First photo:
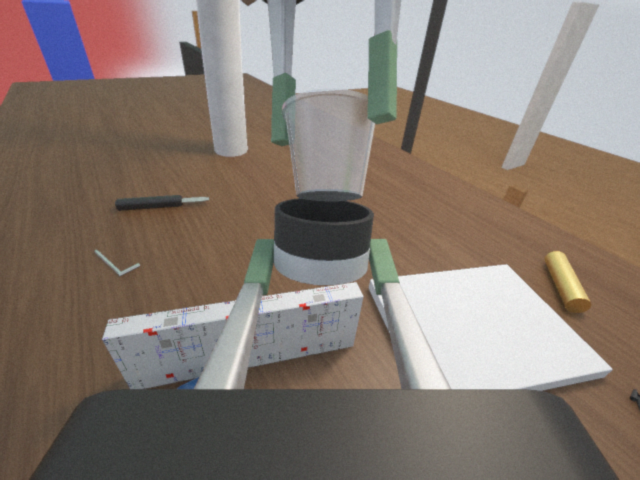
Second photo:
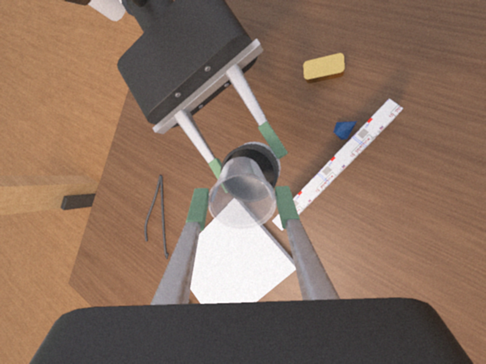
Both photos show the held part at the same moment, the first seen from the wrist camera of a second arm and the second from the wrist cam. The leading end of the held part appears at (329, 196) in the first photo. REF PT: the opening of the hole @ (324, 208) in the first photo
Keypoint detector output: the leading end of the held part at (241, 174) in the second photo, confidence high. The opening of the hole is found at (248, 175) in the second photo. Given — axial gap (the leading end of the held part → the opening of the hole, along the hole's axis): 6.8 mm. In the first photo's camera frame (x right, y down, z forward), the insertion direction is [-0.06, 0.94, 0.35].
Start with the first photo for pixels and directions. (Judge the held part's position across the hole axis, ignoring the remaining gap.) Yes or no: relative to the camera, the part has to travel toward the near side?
No
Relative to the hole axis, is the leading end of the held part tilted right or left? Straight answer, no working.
right
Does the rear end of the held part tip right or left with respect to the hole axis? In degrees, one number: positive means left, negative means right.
2.9
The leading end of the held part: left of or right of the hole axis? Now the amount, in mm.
right, 2 mm
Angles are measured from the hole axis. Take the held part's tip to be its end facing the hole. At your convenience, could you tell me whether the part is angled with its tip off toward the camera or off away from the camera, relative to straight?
Toward
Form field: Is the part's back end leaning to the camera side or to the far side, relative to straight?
The back end leans 21.6° to the far side.
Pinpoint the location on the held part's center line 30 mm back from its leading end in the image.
(330, 130)
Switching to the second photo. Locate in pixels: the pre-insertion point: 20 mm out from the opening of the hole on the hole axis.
(242, 181)
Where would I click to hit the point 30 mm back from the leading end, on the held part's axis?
(242, 196)
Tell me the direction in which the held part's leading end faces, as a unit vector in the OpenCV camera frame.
[-0.02, -0.53, 0.85]
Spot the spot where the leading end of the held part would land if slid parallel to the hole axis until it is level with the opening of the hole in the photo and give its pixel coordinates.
(243, 172)
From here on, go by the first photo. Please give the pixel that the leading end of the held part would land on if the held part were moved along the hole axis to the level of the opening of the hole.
(328, 211)
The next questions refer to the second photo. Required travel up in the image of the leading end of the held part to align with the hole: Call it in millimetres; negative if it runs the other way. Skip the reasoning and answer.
-2
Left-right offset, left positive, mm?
4 mm
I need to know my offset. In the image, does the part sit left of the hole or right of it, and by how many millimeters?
Left of it, 4 mm
